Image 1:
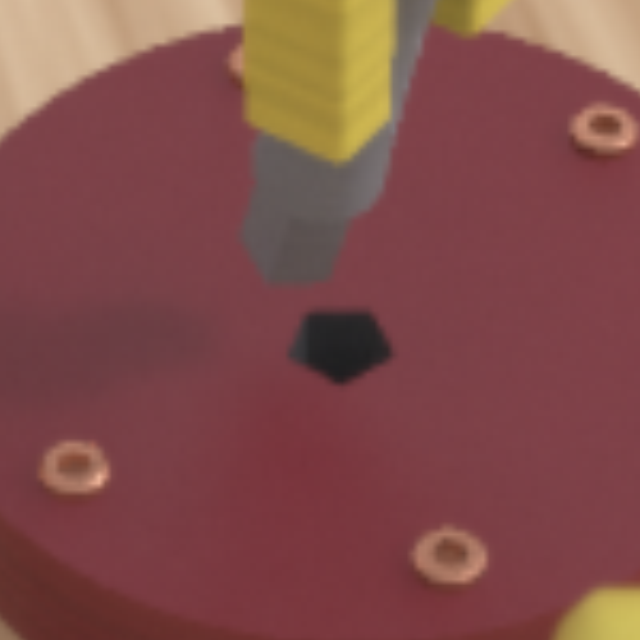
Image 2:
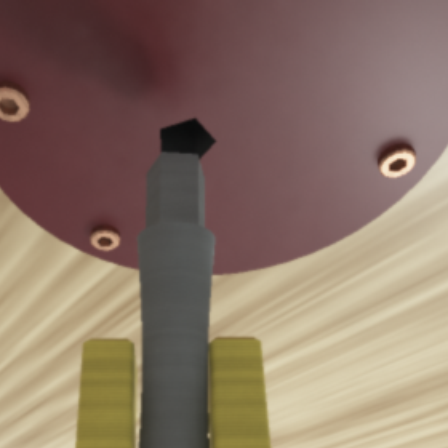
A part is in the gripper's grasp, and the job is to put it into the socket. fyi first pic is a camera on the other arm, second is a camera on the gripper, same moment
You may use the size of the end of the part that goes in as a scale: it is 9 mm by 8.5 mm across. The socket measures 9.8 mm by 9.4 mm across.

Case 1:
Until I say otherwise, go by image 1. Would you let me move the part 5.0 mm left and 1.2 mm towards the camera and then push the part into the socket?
Not yet. That move goes the wrong way. Tilt the part's tail end 10° left and 9° away from the camera, pivoting on its leading end. Twist it 25° counterclockwise, as seen from its tail end. Move the part 5.0 mm right and 1.2 mm towards the camera. Then push it straight in.
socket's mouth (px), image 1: (340, 344)
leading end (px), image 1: (289, 250)
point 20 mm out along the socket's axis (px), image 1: (350, 181)
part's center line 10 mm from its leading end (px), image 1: (312, 181)
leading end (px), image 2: (176, 167)
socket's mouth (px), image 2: (185, 142)
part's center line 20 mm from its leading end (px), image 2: (175, 291)
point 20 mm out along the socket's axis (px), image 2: (189, 237)
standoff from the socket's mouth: 10.4 mm
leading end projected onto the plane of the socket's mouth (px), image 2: (175, 118)
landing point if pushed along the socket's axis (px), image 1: (285, 333)
